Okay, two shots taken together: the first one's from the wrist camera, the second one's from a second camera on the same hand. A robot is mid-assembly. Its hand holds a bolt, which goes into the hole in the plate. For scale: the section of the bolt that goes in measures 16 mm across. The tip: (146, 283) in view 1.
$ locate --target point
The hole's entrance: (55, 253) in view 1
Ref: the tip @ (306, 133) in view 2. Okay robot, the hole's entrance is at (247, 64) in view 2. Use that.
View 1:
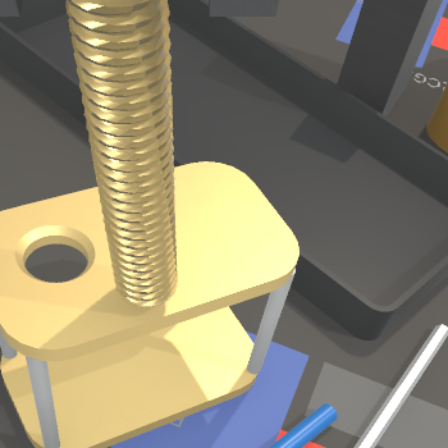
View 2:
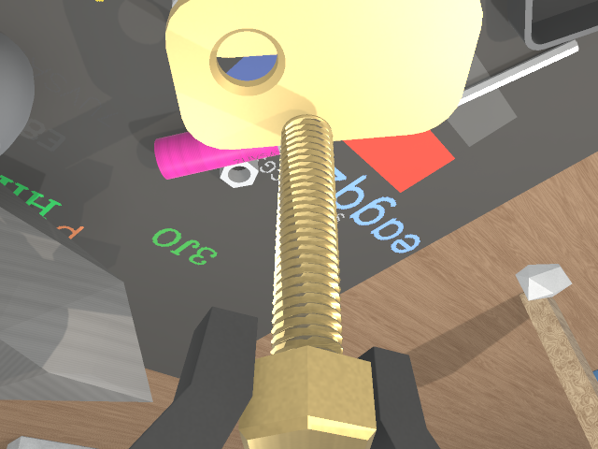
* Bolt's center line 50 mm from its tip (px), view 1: (127, 103)
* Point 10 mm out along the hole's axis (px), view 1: (52, 223)
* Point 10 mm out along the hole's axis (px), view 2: (250, 85)
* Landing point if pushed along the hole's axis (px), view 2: (304, 124)
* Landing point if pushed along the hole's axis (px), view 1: (145, 296)

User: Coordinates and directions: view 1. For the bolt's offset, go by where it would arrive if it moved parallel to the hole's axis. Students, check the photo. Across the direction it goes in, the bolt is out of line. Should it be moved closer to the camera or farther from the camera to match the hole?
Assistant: Farther

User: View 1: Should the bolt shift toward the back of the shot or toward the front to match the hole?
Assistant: Toward the back

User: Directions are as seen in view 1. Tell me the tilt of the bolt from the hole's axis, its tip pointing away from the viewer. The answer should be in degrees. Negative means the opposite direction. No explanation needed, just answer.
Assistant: 3.7

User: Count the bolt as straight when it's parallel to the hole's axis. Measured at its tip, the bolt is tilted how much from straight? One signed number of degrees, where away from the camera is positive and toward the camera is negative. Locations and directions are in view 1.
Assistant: +3.7°

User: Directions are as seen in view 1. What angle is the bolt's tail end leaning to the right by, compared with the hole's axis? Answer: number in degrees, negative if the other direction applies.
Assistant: -6.6
